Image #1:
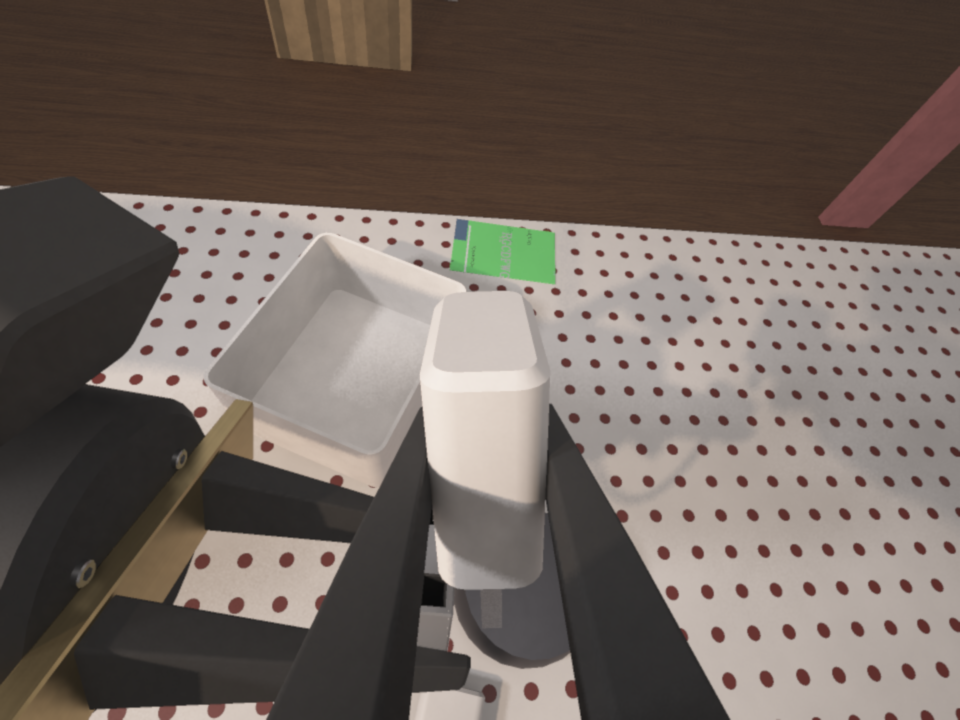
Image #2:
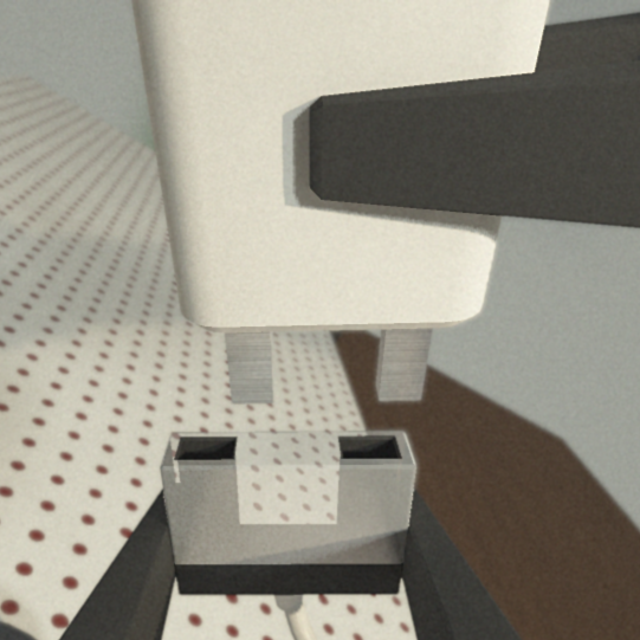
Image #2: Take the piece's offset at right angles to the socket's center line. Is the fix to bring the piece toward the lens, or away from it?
Toward the lens, 12.5 mm.
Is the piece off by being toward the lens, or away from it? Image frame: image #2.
Away from the lens, 12.5 mm.
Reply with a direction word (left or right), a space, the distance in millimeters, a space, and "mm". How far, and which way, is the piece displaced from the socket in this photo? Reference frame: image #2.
right 5.3 mm
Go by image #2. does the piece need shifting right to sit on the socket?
no
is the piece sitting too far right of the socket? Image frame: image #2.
yes
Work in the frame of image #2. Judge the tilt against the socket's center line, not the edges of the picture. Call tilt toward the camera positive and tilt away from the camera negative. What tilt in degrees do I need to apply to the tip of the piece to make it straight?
+9°
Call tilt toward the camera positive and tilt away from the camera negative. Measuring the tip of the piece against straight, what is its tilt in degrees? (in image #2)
-9°
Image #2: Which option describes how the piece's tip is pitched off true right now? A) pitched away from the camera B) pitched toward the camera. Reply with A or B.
A
